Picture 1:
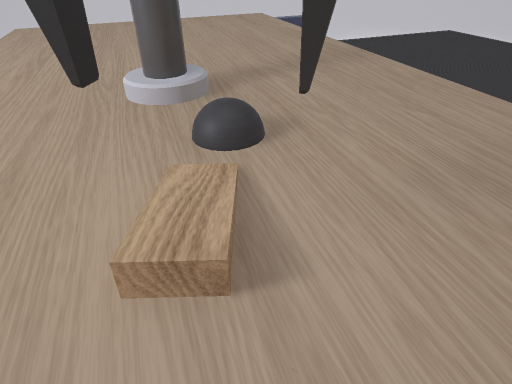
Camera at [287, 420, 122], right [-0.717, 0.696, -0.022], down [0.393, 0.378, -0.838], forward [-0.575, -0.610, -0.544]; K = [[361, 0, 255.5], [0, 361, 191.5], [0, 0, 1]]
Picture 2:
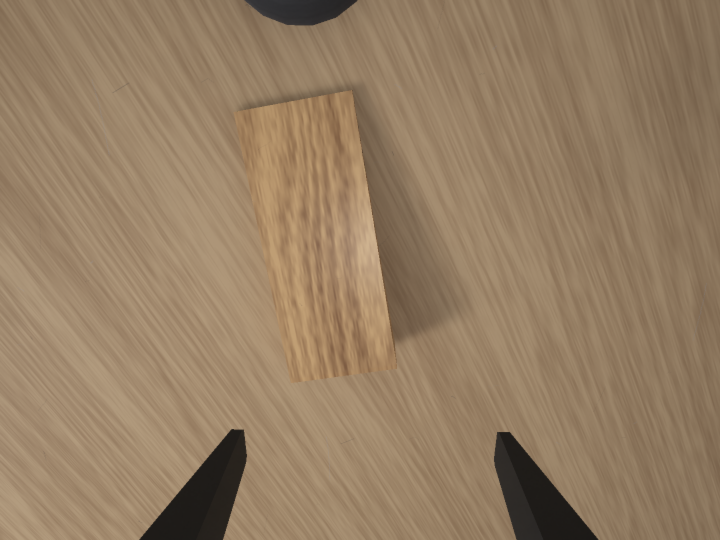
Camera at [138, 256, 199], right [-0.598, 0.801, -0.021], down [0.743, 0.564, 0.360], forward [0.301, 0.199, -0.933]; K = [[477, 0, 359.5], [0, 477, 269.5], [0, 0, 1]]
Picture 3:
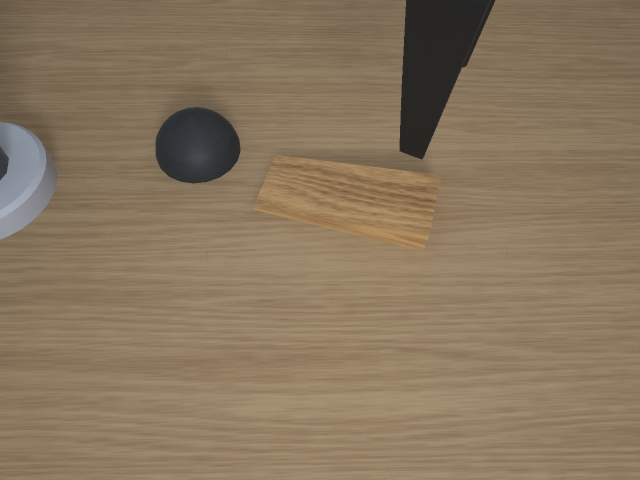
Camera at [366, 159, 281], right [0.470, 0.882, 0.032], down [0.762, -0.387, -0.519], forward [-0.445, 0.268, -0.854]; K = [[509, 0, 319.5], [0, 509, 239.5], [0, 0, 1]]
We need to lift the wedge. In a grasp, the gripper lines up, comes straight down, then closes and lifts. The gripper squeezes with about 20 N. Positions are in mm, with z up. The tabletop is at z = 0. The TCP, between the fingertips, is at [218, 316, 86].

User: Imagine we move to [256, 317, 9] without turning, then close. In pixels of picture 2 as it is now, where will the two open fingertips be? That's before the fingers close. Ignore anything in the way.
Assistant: [244, 381] and [401, 382]

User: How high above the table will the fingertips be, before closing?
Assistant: 9 mm

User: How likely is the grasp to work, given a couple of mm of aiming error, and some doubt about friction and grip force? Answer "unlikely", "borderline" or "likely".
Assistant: unlikely

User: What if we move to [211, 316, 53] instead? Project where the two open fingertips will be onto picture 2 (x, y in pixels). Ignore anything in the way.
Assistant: [277, 367] and [486, 369]

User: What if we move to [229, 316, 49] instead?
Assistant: [253, 393] and [450, 395]
